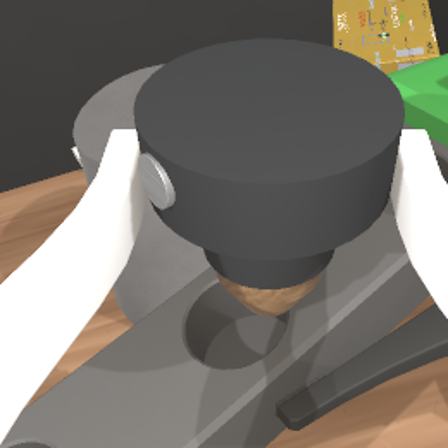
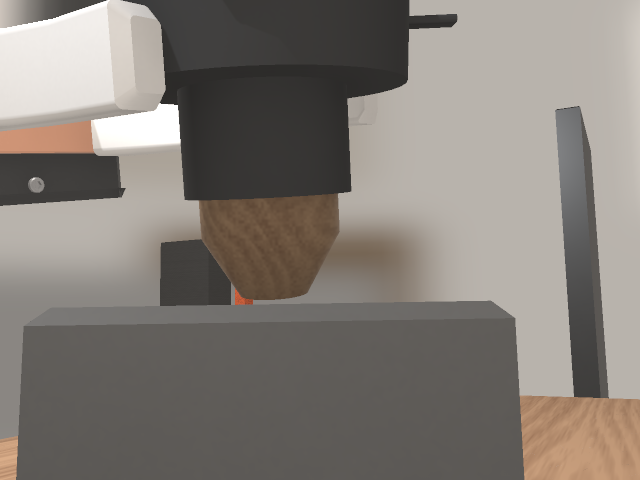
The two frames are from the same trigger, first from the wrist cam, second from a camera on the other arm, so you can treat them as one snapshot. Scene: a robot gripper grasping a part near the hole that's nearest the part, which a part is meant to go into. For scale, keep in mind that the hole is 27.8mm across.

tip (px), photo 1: [269, 296]
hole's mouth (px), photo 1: [235, 318]
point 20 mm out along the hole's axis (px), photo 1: [215, 271]
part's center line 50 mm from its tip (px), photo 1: [269, 137]
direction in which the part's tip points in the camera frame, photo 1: [0.00, 0.86, 0.51]
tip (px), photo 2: [274, 293]
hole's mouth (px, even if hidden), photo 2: [300, 318]
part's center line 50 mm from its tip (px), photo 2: [259, 37]
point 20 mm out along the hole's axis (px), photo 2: [299, 225]
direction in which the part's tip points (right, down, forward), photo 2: [0.05, 0.99, 0.10]
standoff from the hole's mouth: 4.9 mm
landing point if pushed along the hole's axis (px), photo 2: [274, 317]
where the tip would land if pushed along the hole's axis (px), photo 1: [273, 307]

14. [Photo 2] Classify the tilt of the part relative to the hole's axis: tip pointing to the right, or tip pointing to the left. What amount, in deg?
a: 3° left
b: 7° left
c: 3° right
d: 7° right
c

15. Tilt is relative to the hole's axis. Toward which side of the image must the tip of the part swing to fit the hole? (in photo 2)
Left

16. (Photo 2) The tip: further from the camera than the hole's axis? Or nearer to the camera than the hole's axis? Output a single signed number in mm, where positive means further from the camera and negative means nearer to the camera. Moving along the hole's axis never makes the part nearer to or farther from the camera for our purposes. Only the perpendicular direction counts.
-8.9

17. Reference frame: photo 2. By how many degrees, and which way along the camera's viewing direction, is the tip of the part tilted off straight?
14° away from the camera

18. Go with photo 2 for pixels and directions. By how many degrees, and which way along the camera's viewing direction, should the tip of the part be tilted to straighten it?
14° toward the camera
